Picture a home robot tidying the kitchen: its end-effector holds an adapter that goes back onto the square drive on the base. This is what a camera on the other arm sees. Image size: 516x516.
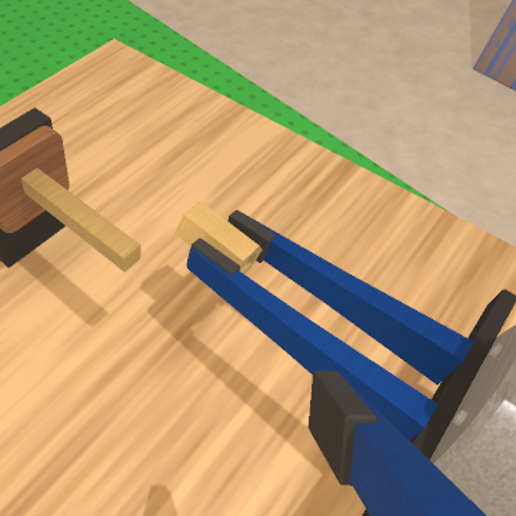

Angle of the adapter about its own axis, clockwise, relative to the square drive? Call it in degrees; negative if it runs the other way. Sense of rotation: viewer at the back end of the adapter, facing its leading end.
-4

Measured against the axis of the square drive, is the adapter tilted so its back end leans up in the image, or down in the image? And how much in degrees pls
3° down

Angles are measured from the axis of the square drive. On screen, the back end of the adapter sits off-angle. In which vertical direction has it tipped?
Down

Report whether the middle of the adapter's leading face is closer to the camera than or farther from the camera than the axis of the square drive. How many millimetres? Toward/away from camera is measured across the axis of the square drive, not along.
22.1 mm farther

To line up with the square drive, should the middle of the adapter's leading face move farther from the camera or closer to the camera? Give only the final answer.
Closer

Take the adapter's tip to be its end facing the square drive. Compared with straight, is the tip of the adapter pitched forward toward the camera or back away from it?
The tip is pitched forward toward the camera.

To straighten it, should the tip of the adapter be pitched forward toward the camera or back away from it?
The tip should be pitched back away from the camera.
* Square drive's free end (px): (132, 258)
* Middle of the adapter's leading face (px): (190, 219)
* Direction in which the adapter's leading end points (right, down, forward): [-0.71, -0.61, 0.35]
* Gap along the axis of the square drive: 0.9 mm
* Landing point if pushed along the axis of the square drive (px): (188, 218)
